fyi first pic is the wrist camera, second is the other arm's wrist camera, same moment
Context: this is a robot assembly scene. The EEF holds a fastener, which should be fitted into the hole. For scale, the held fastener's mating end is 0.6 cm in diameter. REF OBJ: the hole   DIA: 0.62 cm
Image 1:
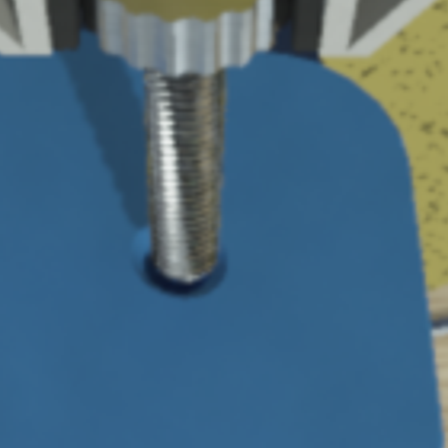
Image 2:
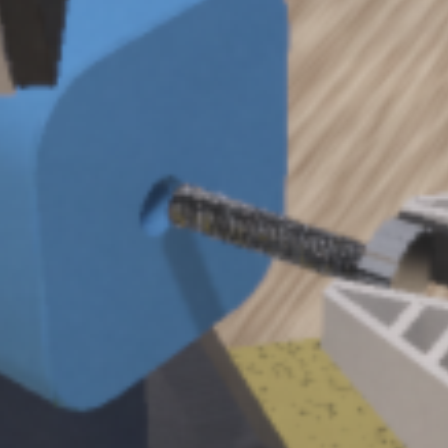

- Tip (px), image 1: (184, 254)
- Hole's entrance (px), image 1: (179, 257)
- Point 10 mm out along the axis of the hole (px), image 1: (200, 188)
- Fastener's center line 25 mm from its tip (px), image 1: (185, 52)
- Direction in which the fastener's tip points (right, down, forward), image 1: [0.02, 0.54, 0.84]
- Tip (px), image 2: (177, 203)
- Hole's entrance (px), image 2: (161, 206)
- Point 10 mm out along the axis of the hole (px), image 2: (218, 233)
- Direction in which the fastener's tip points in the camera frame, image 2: [-0.88, -0.34, 0.33]
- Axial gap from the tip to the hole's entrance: 2.8 mm
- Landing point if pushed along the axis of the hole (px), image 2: (161, 195)
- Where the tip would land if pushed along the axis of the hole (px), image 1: (179, 272)
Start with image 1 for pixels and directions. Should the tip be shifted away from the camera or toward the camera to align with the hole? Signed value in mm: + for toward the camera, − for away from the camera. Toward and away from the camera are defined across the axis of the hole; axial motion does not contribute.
-1.7
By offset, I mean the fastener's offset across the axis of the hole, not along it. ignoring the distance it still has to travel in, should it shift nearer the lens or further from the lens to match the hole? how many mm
further from the lens, 1.7 mm
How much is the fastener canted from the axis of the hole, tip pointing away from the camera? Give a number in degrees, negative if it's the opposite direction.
3
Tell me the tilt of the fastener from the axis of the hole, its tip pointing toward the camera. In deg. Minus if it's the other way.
-3
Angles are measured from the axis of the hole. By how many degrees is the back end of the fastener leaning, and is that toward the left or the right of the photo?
10°, toward the left.
